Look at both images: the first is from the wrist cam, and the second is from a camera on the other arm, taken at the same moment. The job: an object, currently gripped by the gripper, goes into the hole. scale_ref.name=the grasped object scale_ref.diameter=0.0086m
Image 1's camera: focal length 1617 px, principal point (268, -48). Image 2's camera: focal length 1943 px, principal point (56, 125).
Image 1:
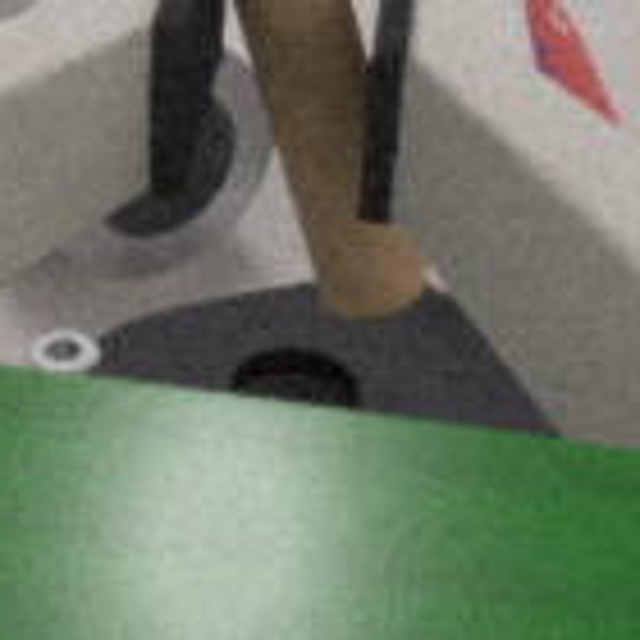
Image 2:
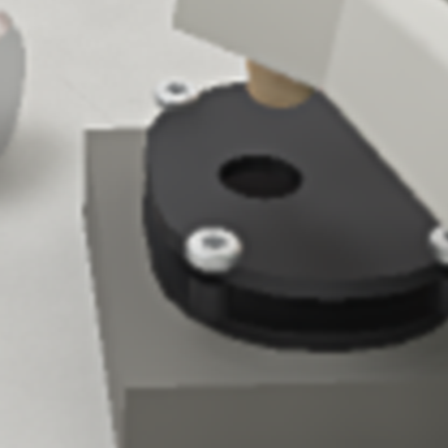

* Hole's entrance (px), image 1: (294, 387)
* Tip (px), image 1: (376, 296)
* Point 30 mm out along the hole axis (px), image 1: (321, 59)
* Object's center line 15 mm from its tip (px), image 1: (329, 132)
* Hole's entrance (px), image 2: (260, 176)
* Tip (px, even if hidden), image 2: (282, 87)
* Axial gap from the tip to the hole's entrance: 9.8 mm
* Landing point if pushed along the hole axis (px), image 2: (276, 155)
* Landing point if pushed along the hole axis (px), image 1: (366, 396)
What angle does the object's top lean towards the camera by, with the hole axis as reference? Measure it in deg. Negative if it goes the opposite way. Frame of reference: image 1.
0
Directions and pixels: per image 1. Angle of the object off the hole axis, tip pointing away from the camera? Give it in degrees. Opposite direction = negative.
0
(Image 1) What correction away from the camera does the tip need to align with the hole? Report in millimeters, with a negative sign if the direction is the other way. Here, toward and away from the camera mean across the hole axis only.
+0.2
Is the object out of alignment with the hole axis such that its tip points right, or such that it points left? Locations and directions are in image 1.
Right
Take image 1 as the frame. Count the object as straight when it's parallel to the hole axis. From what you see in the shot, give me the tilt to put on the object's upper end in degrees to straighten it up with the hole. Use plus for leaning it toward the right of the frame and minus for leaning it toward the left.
19°
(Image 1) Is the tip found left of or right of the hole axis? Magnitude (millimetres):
5.9 mm right
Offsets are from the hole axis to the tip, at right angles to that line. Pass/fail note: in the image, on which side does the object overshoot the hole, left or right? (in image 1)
Right
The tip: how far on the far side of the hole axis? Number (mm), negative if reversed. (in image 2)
+5.6
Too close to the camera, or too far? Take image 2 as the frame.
Too far.
